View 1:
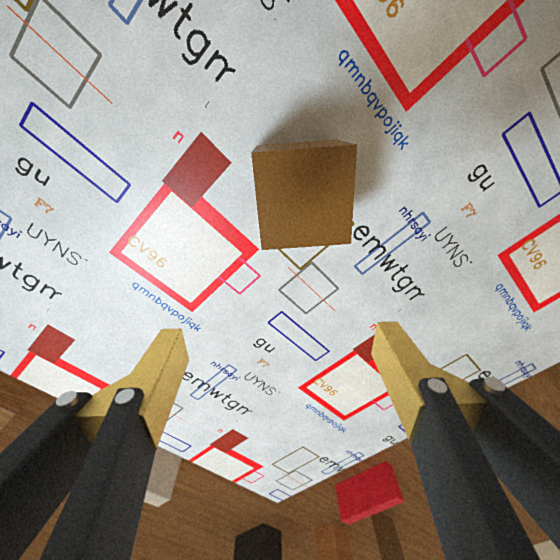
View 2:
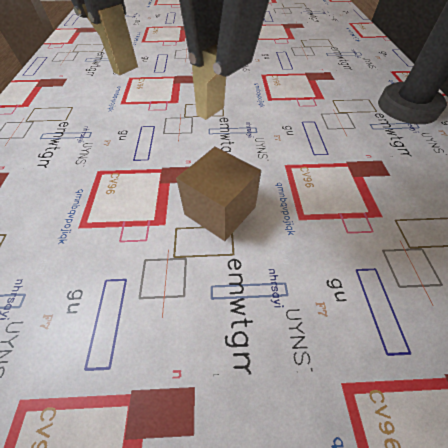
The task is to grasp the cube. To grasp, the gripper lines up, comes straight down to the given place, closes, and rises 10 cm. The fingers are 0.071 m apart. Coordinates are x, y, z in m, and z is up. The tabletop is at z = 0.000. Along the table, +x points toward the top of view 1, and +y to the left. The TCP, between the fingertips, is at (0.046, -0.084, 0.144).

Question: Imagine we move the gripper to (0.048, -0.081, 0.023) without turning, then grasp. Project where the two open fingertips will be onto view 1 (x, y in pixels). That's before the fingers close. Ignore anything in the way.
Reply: (225, 230) and (319, 227)

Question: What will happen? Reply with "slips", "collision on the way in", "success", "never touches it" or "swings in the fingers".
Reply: collision on the way in

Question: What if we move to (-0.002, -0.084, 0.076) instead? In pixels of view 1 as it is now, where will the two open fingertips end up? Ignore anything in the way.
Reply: (224, 328) and (330, 325)

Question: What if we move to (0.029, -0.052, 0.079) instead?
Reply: (166, 292) and (283, 288)
